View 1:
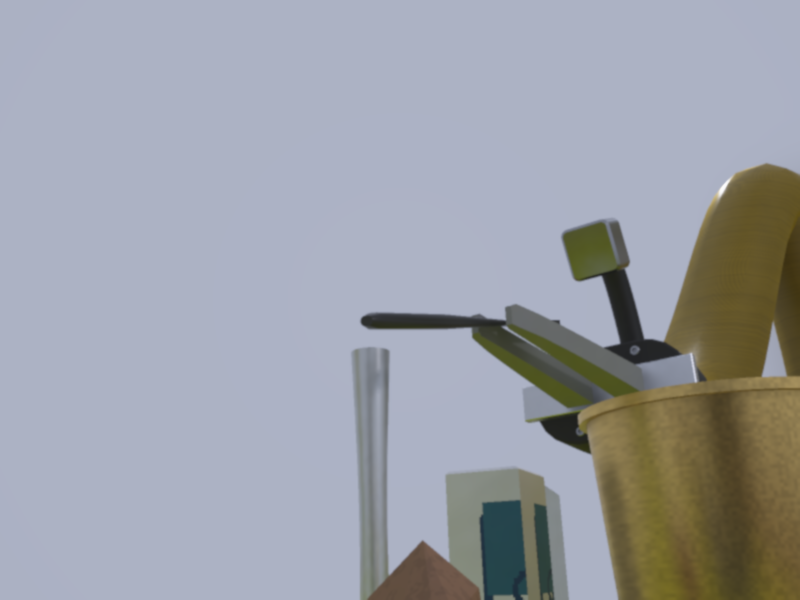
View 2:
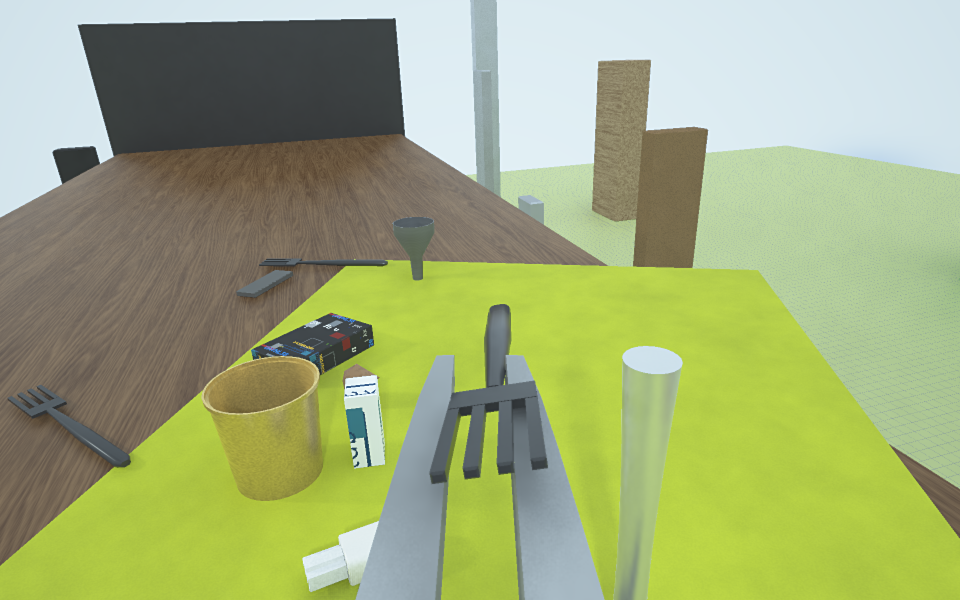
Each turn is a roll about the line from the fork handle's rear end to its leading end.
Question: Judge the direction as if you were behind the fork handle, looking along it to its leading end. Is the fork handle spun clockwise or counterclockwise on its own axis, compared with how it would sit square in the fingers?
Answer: Counterclockwise

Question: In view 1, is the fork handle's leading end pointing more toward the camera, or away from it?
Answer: Toward

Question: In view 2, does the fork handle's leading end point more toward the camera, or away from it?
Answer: Away

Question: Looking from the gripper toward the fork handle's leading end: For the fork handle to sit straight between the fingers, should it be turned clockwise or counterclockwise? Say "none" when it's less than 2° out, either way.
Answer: Clockwise

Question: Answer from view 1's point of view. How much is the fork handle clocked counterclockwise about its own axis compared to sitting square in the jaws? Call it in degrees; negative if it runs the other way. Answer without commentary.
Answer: -10

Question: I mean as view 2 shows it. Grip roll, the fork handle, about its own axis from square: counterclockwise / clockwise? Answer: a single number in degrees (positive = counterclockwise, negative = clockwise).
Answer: 10
